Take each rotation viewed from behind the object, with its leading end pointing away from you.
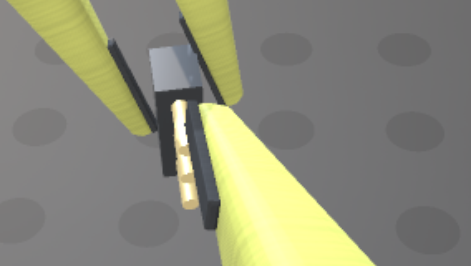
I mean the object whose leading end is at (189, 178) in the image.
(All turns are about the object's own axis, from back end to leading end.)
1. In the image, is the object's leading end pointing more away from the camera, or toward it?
toward

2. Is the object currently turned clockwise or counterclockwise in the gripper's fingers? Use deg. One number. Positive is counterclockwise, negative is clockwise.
19
